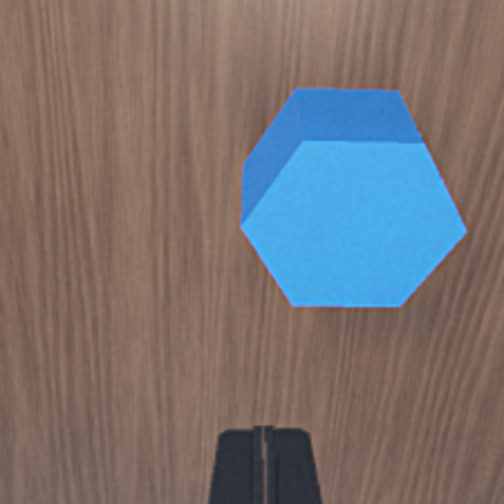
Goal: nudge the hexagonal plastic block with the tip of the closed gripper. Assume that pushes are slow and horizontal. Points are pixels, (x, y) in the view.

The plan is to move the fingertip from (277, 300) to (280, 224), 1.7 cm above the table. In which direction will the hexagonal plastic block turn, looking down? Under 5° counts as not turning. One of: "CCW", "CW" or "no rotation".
CW
